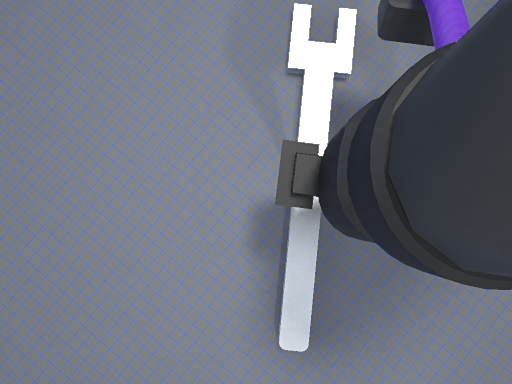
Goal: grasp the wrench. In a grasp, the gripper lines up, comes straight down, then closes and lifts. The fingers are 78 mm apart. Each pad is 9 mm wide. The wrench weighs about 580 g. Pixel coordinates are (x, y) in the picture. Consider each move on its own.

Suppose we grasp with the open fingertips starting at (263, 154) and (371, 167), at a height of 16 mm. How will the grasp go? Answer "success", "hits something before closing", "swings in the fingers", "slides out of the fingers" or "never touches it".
never touches it

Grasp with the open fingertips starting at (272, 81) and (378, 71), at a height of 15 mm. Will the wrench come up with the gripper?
No

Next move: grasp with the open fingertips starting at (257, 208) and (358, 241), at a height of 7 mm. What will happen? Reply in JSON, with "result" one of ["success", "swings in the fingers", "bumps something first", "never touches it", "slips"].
{"result": "swings in the fingers"}
